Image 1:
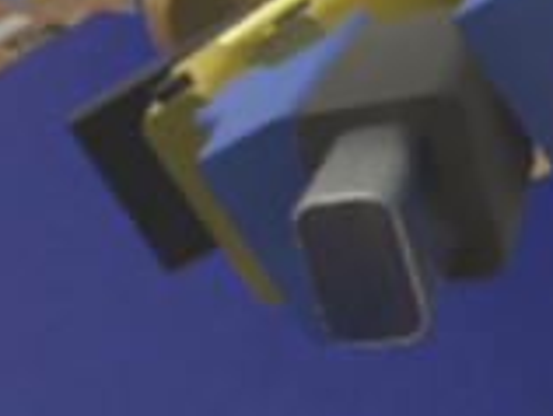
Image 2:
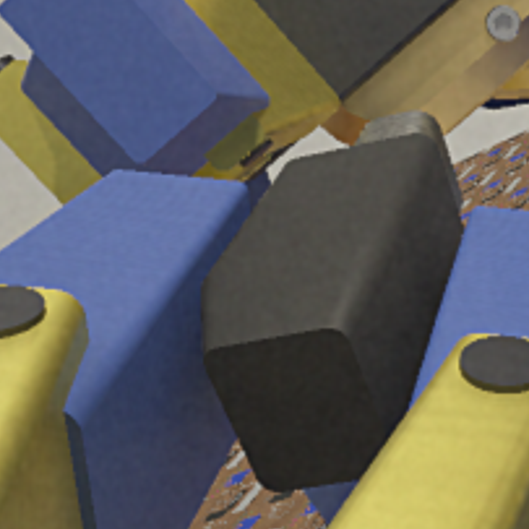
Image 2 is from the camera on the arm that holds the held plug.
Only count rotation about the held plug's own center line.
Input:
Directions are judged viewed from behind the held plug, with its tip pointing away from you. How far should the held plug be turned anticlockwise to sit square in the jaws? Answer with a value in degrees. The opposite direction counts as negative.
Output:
-18
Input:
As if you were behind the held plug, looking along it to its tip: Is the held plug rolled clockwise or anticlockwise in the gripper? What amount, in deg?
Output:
anticlockwise, 18 degrees
